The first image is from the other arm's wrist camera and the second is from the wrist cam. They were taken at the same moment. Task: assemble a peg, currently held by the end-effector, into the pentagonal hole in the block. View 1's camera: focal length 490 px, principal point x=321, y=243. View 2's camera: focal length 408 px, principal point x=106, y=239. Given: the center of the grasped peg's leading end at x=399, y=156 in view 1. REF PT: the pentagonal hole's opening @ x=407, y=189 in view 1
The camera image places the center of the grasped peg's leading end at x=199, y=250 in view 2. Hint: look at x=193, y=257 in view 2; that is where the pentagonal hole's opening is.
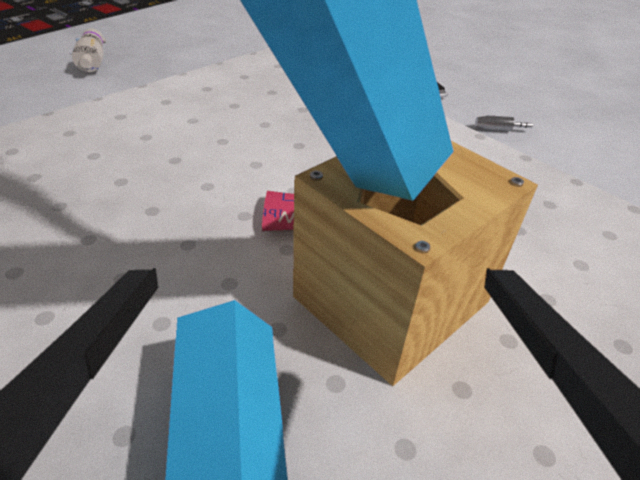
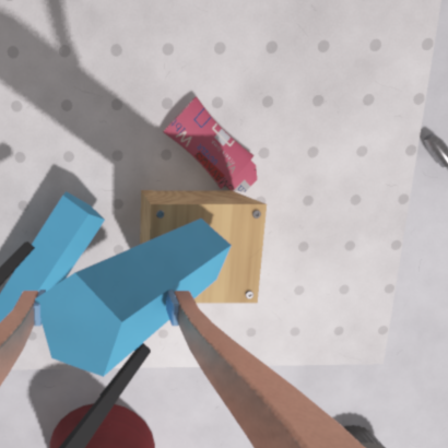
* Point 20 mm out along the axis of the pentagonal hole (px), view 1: x=417, y=138
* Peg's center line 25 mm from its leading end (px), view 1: x=380, y=111
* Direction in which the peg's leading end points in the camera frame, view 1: [0.36, 0.39, 0.85]
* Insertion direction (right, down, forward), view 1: [-0.05, 0.74, 0.67]
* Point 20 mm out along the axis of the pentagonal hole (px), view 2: x=201, y=267
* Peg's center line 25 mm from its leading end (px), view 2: x=181, y=261
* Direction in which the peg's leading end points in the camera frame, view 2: [0.54, -0.19, 0.82]
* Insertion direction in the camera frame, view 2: [0.00, -0.24, 0.97]
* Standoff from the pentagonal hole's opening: 0.0094 m
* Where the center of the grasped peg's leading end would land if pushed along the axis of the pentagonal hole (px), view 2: x=195, y=246
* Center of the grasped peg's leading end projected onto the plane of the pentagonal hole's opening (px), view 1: x=395, y=179

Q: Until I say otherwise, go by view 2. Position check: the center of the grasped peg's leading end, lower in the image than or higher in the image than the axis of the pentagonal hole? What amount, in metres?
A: 0.0063 m higher

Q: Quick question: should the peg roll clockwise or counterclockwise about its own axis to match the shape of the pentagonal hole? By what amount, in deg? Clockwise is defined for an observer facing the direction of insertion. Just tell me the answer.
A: 0 degrees

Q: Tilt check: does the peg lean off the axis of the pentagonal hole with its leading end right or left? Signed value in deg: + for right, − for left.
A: 33

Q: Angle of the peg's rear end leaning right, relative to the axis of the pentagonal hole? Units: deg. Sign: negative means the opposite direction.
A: -33

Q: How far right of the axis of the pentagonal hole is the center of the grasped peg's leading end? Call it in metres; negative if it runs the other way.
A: 0.0011

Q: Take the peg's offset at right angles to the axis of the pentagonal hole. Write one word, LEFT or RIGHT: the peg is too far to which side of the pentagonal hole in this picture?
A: RIGHT
